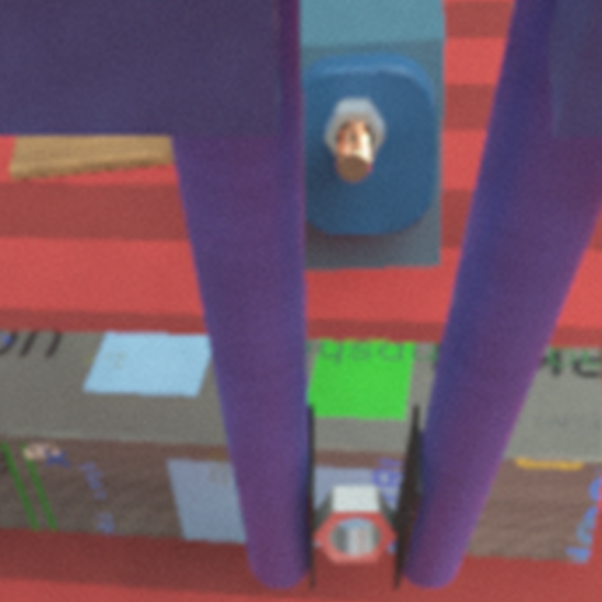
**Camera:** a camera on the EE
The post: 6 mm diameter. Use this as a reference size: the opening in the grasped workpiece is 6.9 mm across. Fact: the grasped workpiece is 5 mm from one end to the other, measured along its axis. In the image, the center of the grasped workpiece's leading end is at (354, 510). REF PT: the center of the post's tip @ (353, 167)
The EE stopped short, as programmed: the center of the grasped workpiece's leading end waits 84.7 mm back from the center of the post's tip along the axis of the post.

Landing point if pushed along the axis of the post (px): (362, 185)
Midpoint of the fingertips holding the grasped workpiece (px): (354, 554)

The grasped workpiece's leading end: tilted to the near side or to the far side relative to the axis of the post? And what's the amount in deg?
Unclear from this view: probably between 9.0° to the near side and 19.0° to the far side. A closer look or another angle would help.
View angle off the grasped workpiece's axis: 43.8°

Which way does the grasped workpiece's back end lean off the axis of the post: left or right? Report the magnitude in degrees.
Unclear from this view: probably between 16.0° left and 12.0° right. I'd look again from closer, or from another side.
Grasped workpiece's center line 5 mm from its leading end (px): (355, 536)

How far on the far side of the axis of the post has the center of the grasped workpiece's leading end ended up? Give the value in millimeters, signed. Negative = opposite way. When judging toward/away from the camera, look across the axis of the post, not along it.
3.4

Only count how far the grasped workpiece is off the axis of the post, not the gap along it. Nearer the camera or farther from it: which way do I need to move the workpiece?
Nearer the camera.
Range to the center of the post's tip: 21.5 cm
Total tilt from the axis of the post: 2.5°
